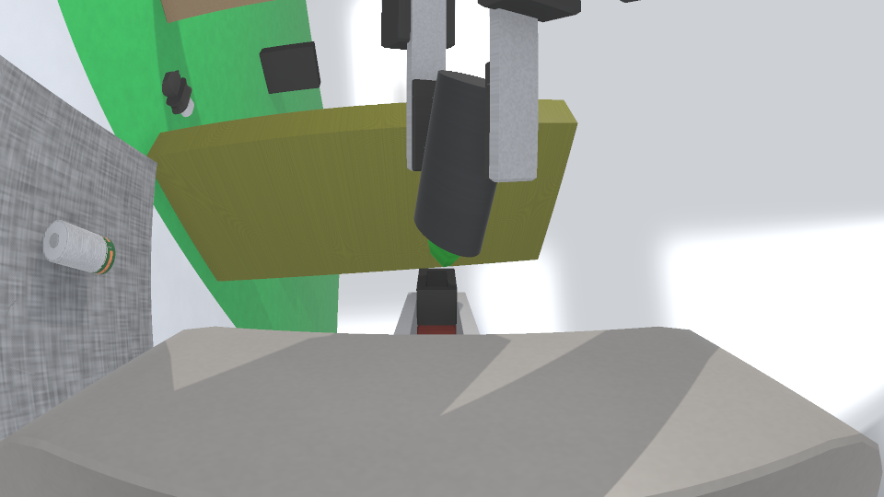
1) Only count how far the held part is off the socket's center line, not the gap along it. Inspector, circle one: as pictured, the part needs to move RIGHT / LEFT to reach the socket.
Left
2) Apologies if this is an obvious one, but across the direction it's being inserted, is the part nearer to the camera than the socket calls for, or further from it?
further
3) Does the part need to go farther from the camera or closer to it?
Closer to the camera, by 4.9 mm.
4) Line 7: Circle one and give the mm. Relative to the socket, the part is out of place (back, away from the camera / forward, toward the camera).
Back, away from the camera, 4.9 mm
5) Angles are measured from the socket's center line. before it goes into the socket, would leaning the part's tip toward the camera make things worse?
no
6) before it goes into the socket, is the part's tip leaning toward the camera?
no
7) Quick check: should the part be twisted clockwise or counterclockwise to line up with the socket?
clockwise
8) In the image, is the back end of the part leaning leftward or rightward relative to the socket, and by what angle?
Rightward, 9°
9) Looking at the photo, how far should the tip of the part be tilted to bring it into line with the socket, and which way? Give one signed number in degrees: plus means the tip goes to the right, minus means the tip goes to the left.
9°
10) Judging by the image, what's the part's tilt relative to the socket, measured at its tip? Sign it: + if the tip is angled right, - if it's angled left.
-9°
